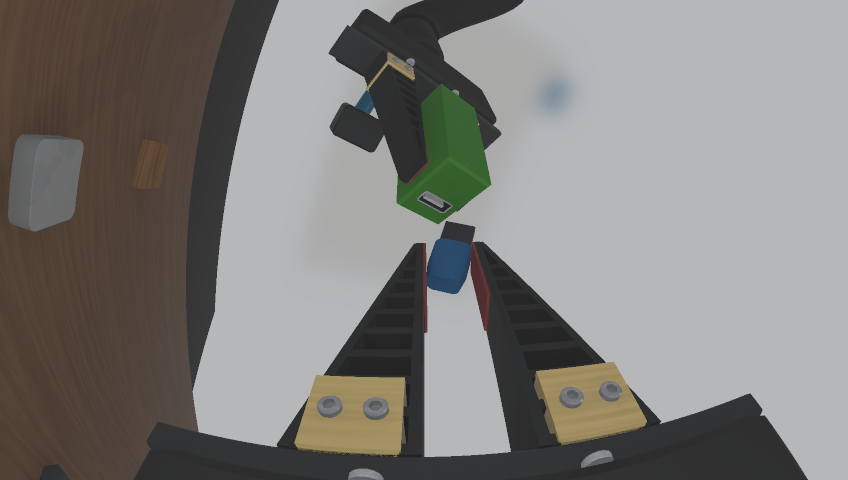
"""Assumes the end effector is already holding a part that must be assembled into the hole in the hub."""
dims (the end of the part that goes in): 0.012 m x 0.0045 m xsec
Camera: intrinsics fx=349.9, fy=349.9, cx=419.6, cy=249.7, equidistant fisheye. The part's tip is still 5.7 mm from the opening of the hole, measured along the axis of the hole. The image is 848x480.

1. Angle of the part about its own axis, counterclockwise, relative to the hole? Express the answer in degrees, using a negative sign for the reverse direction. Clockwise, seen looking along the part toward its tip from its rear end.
40
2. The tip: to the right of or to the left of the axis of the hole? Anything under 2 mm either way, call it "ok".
right
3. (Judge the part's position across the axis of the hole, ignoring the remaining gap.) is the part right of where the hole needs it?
yes
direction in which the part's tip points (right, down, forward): [0.28, -0.72, 0.63]
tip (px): (460, 227)
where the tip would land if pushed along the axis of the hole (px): (459, 216)
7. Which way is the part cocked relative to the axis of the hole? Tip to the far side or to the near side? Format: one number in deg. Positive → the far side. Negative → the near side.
8
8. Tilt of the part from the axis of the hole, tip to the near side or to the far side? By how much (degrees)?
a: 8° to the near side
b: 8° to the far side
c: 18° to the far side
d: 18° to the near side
b
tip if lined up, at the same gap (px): (435, 213)
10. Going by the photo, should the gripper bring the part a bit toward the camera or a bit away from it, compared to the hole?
A bit toward the camera, 9.5 mm.
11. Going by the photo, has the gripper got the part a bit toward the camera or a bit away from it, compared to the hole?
A bit away from the camera, 9.5 mm.
